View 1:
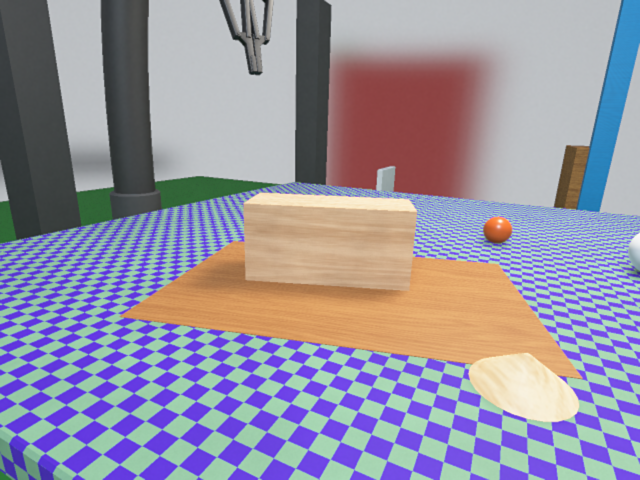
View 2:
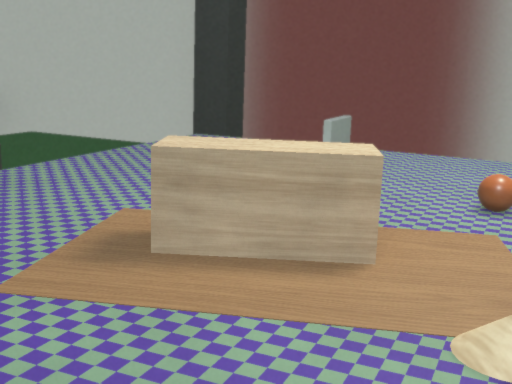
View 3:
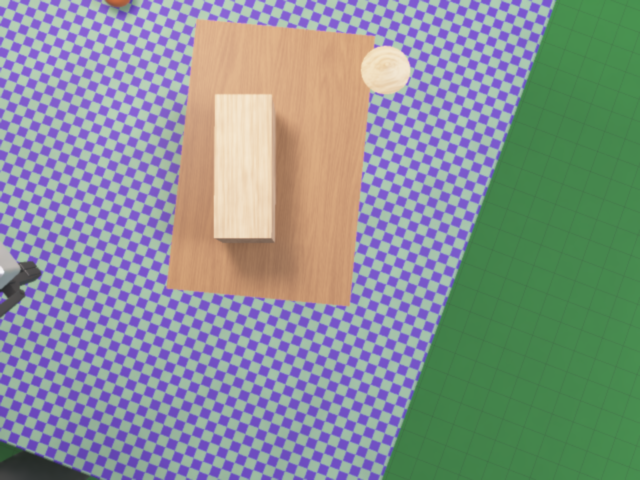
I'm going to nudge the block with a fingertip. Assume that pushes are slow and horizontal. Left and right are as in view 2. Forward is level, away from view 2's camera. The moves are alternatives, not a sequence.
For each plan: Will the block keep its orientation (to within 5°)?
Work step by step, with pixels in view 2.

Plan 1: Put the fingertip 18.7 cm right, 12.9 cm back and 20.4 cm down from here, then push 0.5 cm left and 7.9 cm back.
Center of mass: (266, 196)
Path: (353, 215) to (364, 241)
Looking along the push, its line passes 7.3 cm left of the center of mass.
Pushing on the left turns it clockwise.
Answer: No

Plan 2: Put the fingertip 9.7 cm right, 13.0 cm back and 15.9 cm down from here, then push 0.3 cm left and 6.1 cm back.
Center of mass: (266, 196)
Path: (249, 158) to (243, 171)
Looking along the push, its line passes 1.7 cm right of the center of mass.
Pushing on the right turns it counterclockwise.
Answer: No

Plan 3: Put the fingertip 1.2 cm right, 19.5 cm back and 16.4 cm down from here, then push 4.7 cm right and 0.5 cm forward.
Center of mass: (266, 196)
Path: (131, 175) to (197, 176)
The line of the push goes through the center of mass.
That leaves almost no lever to turn it.
Answer: Yes
